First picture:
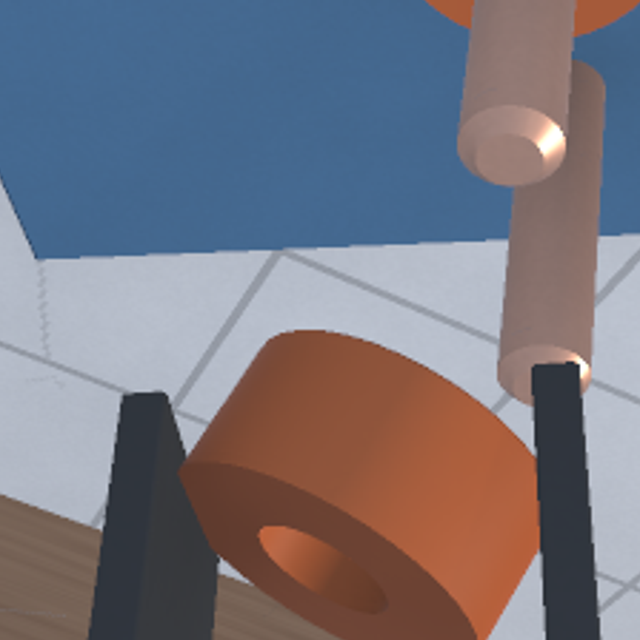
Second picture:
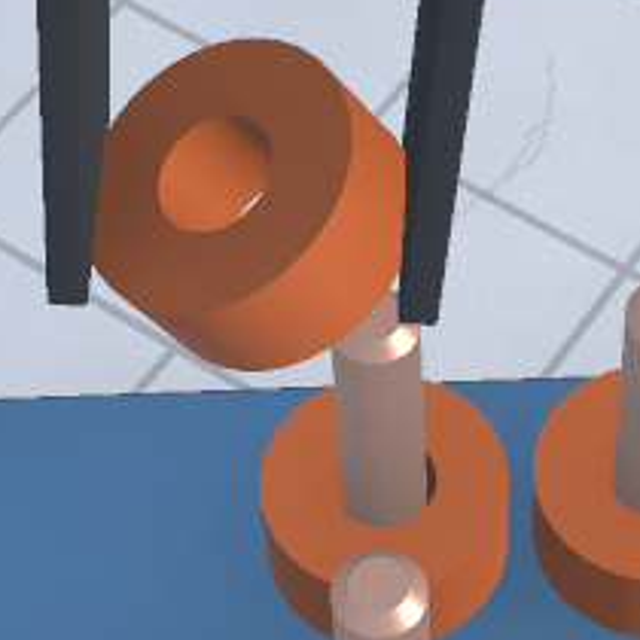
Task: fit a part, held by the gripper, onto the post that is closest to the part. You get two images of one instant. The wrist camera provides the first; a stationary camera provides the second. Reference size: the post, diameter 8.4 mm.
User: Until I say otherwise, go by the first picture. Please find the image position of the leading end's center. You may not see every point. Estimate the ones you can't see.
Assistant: (405, 438)
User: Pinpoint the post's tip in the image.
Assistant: (509, 160)
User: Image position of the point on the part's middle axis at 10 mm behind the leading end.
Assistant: (337, 547)
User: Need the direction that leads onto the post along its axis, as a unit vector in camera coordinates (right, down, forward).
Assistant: [0.12, -0.79, 0.60]
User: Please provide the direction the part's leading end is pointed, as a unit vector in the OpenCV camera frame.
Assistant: [0.50, -0.79, 0.37]
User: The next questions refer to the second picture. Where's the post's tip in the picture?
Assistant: (374, 316)
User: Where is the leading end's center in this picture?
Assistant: (285, 235)
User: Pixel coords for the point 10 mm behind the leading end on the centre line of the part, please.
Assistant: (227, 183)
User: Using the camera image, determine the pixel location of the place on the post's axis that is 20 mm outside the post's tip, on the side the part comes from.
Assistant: (366, 187)
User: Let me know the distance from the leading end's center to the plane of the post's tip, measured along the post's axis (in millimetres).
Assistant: 22.2 mm
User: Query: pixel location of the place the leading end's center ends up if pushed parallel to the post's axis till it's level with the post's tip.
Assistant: (299, 378)
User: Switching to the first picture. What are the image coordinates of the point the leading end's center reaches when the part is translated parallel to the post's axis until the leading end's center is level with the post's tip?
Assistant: (433, 223)
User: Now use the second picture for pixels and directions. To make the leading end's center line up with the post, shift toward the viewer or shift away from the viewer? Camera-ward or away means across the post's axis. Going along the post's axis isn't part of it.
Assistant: Away
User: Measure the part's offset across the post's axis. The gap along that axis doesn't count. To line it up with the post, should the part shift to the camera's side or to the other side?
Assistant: the other side
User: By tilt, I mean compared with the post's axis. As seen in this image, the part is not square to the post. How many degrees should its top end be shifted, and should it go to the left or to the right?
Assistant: 25 degrees, to the right
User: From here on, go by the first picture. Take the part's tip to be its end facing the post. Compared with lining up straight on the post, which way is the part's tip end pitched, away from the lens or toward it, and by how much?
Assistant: Toward the lens, 12°
